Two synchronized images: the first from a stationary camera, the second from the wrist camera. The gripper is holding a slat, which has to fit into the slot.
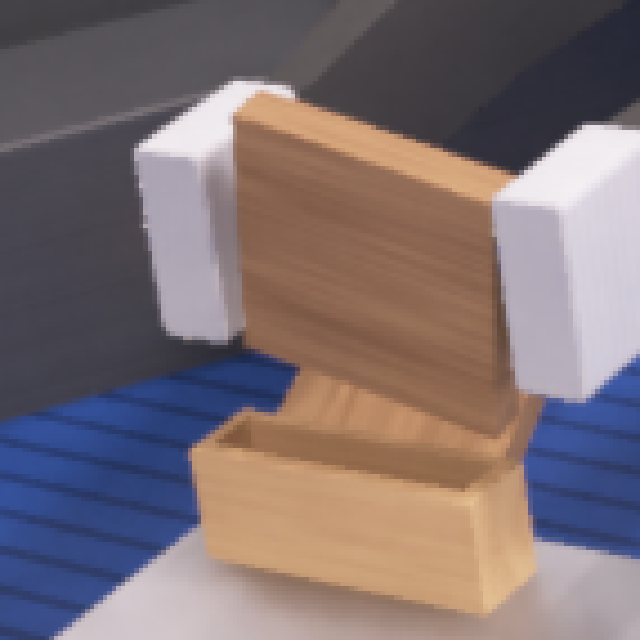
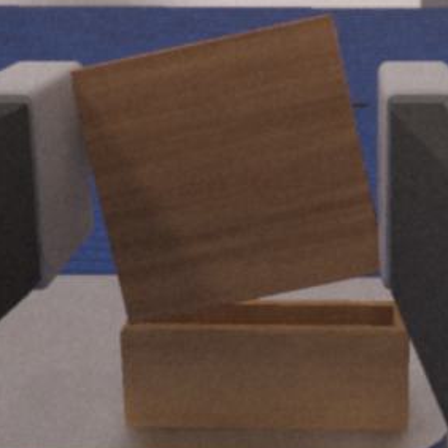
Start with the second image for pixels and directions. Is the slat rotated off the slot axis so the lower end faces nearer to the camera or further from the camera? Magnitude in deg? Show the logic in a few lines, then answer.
If it were straight, the slat would be seen about 67° from end-on
It's seen about 77° from end-on
Its tail end leans 77 - 67 = 10° further from the camera, so its lower end points nearer to the camera
=> Nearer, 10°
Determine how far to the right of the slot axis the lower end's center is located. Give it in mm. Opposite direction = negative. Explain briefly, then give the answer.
Lower end at (259, 293), slot at (268, 314)
Gap along the axis ≈ 6.4 mm
Pushed straight in, it lands at (260, 336)
Its miss has a component of 8.1 px to the left
Scale that way ≈ 7.02 px/mm
Offset = 8.1 / 7.02 = 1.2 mm
=> -1.2
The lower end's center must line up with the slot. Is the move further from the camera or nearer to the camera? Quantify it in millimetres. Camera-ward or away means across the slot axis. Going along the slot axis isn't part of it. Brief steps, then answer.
The second image: lower end at (259, 293), slot at (268, 314)
The first image: lower end at (382, 379), slot at (353, 453)
Let g be the gap along the axis, d the offset away from the second image's camera, and s the offset to the right in the second image
s ≈ -1.2 mm
In the second image it looks 2.9 mm out along the axis: 0.91 g + 0.41 d = 2.9
In the first image it looks 8.3 mm out along the axis: 0.89 g - 0.39 d + 0.24 s = 8.3
Solving: g = 6.5 mm, d = -7.3 mm
=> Further, 7.3 mm
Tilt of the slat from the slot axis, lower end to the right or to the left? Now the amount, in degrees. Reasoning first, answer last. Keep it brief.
Lower end at (259, 293)
30 mm back along its center line: (211, 81)
If it were straight, that would be at (255, 79)
The difference has a component of 44.7 px to the left
At about 7.56 px/mm, that's 44.7 / 7.56 = 5.9 mm
Its tail end leans asin(5.9 / 30) = 11° that way, so its lower end points to the right
=> Right, 11°
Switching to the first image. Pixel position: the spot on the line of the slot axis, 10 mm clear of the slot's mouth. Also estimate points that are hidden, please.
(341, 379)
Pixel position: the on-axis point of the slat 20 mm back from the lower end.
(377, 249)
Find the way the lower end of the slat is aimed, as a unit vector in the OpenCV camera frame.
[0.01, 0.81, 0.58]
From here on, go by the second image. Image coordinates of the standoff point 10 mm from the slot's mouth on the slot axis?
(267, 250)
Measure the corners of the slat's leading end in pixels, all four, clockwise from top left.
(139, 313), (386, 261), (386, 272), (129, 325)
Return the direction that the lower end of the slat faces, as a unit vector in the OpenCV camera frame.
[0.21, 0.97, 0.07]
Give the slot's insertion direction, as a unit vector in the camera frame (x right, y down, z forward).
[0.00, 0.98, 0.22]
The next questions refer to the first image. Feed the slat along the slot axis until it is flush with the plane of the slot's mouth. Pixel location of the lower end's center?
(389, 426)
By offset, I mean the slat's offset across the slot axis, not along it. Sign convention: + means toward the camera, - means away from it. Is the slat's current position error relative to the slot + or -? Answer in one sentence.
The error is -.
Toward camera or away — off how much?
5.6 mm away from the camera.
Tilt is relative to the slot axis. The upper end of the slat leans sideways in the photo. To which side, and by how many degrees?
Right, 5°
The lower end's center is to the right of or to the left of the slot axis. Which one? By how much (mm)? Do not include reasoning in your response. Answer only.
Right, 4.8 mm
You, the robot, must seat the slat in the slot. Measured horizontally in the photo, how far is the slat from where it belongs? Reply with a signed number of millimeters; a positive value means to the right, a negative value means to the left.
+4.8 mm
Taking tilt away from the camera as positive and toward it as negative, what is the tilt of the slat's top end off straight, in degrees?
-14°
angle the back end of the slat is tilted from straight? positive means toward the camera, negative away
+14°
